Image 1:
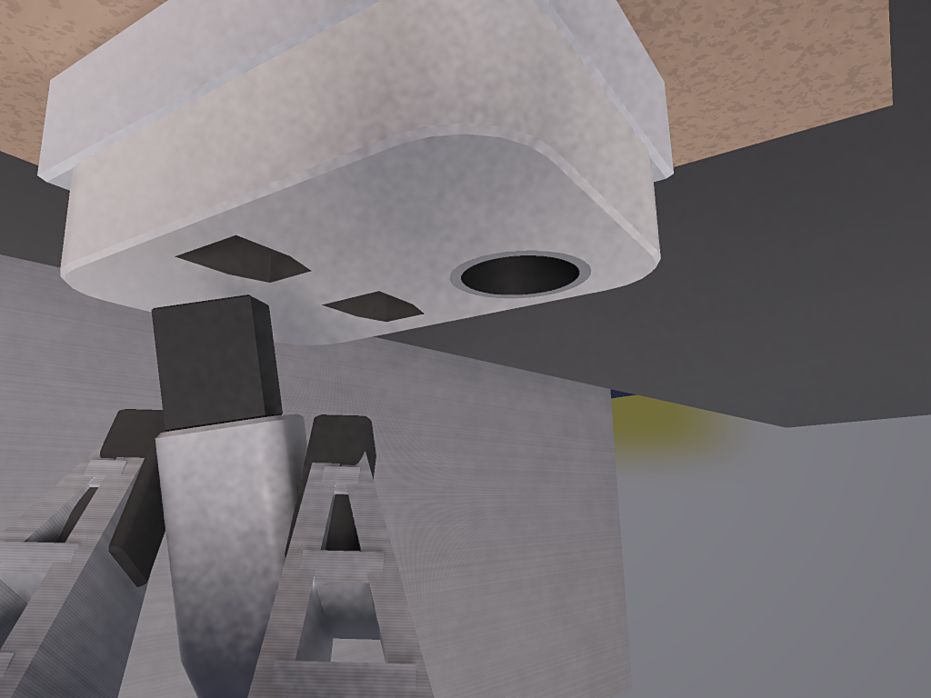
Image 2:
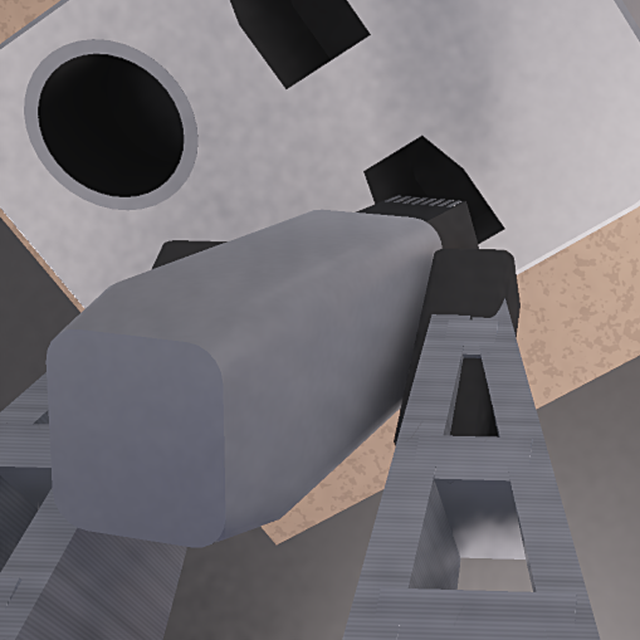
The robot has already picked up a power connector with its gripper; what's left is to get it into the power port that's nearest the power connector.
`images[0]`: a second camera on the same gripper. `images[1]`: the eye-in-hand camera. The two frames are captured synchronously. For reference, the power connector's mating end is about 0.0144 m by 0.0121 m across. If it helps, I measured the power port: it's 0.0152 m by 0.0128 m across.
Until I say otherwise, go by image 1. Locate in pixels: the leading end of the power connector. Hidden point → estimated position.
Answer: (220, 308)
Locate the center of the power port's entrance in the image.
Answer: (250, 262)
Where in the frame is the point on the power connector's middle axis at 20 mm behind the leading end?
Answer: (239, 458)
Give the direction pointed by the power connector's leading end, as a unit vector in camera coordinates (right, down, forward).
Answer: [-0.15, -0.99, 0.07]
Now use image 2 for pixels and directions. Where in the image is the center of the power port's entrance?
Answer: (428, 203)
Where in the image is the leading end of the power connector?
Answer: (431, 259)
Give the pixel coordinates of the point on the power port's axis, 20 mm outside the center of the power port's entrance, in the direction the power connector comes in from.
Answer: (374, 271)
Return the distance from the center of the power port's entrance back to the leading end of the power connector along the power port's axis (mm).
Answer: 7.9
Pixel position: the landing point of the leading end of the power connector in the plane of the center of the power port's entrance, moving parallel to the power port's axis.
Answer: (448, 233)
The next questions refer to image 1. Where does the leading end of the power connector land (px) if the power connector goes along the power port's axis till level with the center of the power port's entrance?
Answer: (224, 253)
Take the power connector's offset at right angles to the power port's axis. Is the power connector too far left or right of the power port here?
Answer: left
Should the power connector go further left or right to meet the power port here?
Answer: right
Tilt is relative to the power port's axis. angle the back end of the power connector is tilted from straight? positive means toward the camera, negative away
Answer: -6°
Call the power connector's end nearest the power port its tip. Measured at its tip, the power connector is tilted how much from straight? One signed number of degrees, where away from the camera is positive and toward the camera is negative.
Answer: -6°
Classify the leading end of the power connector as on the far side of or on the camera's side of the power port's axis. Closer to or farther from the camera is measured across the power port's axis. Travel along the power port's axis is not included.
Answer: camera's side
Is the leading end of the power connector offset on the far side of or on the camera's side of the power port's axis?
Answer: camera's side
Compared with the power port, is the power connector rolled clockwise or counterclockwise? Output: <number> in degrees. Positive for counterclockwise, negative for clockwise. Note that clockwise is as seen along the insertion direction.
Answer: -33
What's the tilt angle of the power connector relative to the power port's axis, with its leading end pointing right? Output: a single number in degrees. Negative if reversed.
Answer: -10
